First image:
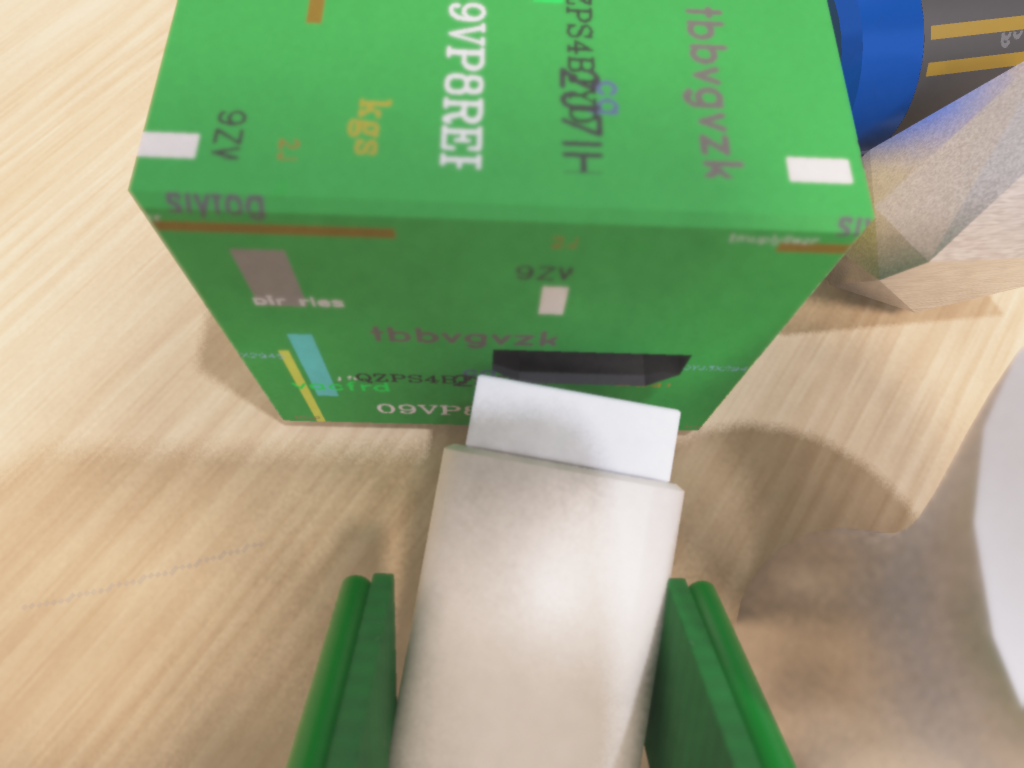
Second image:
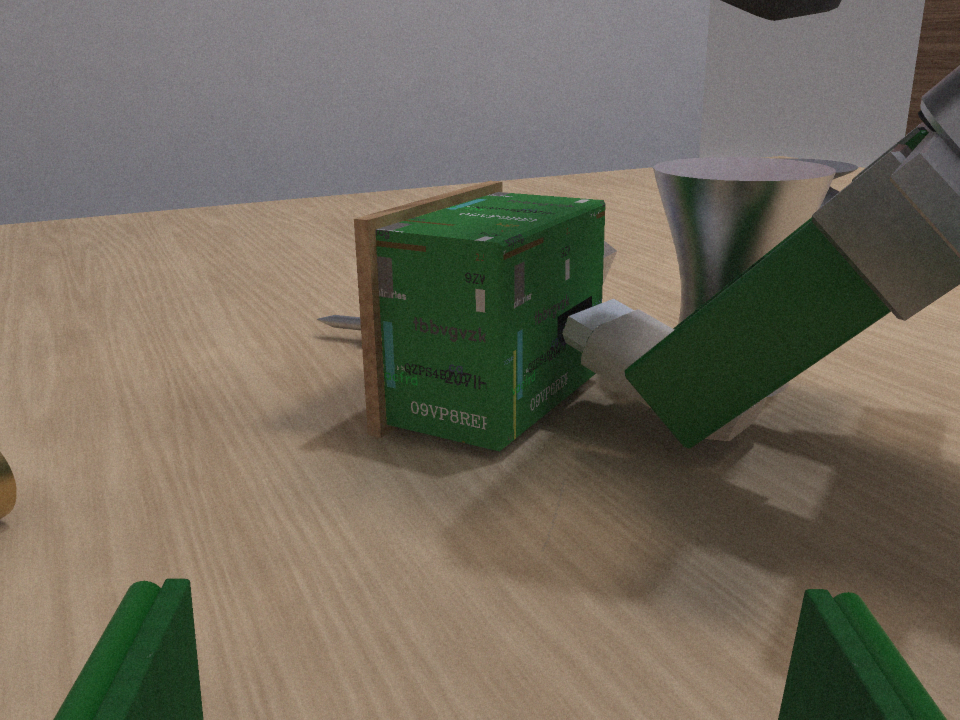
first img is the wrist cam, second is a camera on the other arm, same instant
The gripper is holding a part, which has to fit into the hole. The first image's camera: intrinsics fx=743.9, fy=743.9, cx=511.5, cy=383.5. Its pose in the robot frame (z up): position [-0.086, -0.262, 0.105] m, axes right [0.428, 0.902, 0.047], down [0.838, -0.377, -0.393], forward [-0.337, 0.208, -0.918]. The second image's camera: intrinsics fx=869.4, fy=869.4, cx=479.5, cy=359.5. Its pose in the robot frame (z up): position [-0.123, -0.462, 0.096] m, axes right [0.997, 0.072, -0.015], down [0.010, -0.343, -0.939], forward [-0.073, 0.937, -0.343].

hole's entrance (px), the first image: (587, 369)
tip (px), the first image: (575, 394)
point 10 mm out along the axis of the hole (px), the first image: (590, 449)
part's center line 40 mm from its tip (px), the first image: (514, 747)
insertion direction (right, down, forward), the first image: [0.01, -0.92, 0.39]
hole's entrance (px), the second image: (575, 322)
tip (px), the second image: (586, 321)
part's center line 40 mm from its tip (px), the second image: (714, 398)
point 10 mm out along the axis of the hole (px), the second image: (609, 327)
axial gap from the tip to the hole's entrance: 4 mm
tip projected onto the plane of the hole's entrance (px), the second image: (572, 319)
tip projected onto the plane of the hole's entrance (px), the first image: (574, 364)
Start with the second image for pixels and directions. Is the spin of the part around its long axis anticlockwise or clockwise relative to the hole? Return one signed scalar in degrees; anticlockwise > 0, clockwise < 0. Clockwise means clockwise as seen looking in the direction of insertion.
0.0
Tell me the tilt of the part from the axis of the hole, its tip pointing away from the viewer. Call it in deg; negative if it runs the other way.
+2.4
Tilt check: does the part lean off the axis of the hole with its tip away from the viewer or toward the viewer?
away
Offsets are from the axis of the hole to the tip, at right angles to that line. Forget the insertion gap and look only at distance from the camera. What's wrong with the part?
Too close to the camera.
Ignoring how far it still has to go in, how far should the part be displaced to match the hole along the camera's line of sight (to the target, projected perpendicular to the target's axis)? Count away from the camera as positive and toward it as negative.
+2 mm
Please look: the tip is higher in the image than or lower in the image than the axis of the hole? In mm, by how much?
higher, 1 mm
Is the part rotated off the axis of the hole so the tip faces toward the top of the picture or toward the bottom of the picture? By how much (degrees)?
up, 20.9°
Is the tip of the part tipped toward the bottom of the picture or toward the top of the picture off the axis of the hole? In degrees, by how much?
up, 20.9°
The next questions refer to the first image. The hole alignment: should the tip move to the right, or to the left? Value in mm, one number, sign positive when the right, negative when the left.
+1
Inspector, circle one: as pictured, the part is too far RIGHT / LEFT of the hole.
Left
